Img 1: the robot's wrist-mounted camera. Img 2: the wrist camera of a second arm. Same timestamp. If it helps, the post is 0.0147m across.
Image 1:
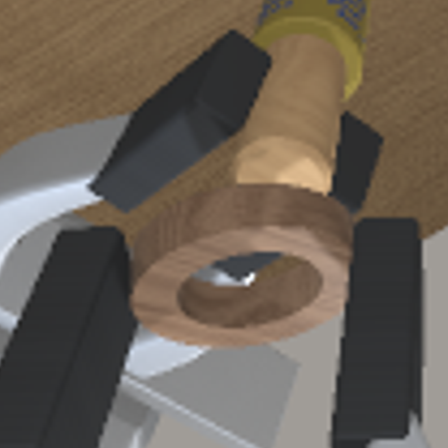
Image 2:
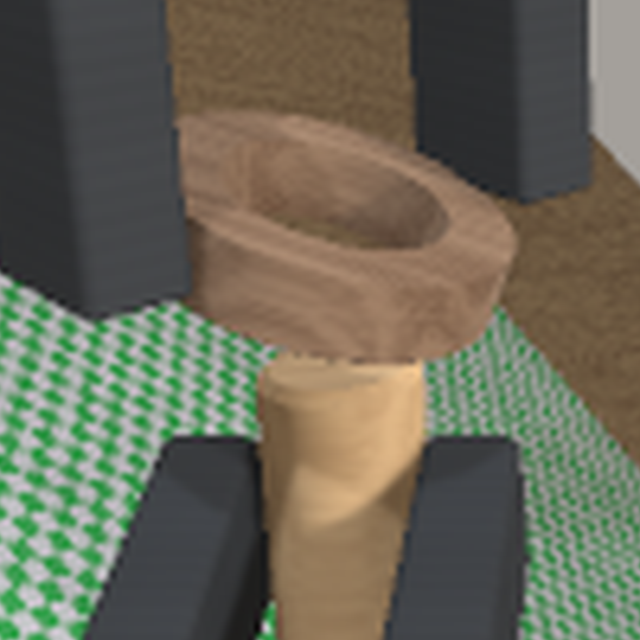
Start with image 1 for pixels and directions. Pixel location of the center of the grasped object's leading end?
(246, 246)
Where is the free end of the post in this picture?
(280, 181)
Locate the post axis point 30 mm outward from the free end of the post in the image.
(247, 336)
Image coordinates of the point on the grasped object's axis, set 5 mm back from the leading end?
(249, 277)
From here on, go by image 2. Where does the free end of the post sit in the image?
(338, 362)
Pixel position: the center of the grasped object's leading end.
(313, 268)
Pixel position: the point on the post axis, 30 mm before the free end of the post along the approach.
(315, 28)
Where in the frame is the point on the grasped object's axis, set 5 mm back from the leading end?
(329, 215)
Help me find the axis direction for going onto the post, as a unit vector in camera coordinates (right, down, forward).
[0.00, 0.96, 0.29]
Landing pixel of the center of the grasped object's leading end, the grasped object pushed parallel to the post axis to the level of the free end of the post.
(322, 384)
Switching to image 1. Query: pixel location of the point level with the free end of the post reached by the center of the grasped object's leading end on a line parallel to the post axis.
(257, 198)
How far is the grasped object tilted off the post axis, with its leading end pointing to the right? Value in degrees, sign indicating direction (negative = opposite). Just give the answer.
-16
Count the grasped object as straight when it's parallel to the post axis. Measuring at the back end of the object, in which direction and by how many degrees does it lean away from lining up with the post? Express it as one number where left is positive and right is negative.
-16°
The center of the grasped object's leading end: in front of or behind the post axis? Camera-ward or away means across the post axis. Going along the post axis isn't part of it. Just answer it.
Behind
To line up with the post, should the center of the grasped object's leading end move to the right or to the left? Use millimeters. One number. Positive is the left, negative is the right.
-2.6
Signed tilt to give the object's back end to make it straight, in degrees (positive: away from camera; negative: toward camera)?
-13°
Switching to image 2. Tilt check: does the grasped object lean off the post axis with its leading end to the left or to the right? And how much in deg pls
18° left
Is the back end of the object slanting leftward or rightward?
It slants rightward.
